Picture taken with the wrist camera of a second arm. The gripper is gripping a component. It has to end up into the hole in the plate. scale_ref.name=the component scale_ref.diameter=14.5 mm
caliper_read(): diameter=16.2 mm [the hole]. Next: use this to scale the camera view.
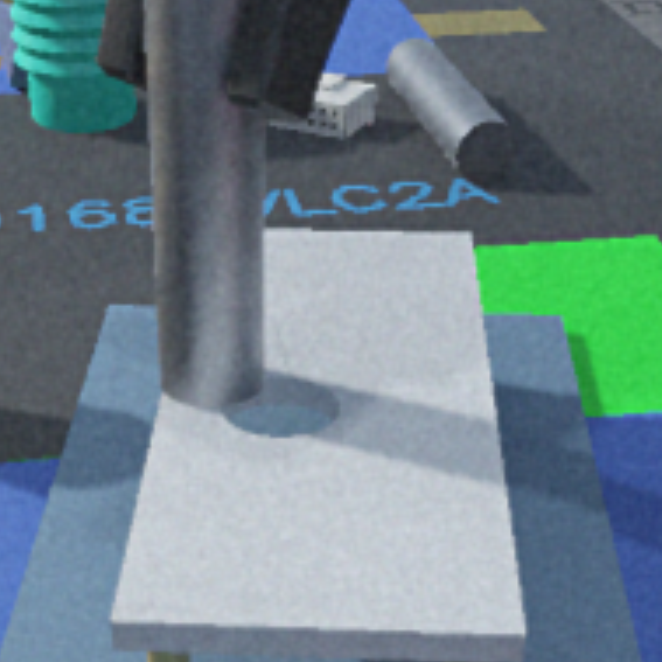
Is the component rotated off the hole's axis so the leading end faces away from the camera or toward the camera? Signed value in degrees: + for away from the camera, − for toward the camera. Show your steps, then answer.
If it were straight, the component would be seen about 61° from end-on
It's seen about 62° from end-on
Its rear end leans 62 - 61 = 1° away from the camera, so its leading end points toward the camera
=> -1

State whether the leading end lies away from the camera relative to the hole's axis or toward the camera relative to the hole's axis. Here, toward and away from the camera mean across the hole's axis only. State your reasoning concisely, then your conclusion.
Leading end at (211, 381), hole at (280, 406)
Gap along the axis ≈ 0.2 mm
Pushed straight in, it lands at (211, 383)
Its miss has a component of 24.2 px away from the camera
Scale that way ≈ 3.59 px/mm
Offset = 24.2 / 3.59 = 6.7 mm
=> Away

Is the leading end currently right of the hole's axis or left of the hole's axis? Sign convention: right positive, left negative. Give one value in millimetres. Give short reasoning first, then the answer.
Leading end at (211, 381), hole at (280, 406)
Gap along the axis ≈ 0.2 mm
Pushed straight in, it lands at (211, 383)
Its miss has a component of 68.6 px left
Scale that way ≈ 7.34 px/mm
Offset = 68.6 / 7.34 = 9.3 mm
=> -9.3
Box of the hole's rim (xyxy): [220, 378, 340, 437]
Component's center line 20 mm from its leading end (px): (209, 246)
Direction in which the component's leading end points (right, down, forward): [0.00, 0.83, 0.55]
